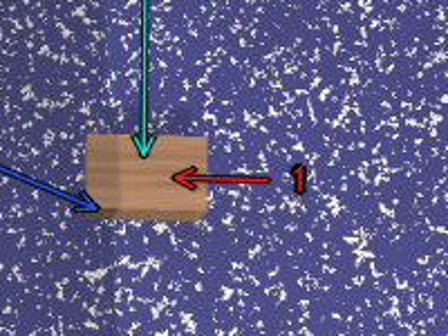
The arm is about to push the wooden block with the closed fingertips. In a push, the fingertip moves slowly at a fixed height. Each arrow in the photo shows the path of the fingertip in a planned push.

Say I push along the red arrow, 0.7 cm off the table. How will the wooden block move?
It slides along with almost no turn.
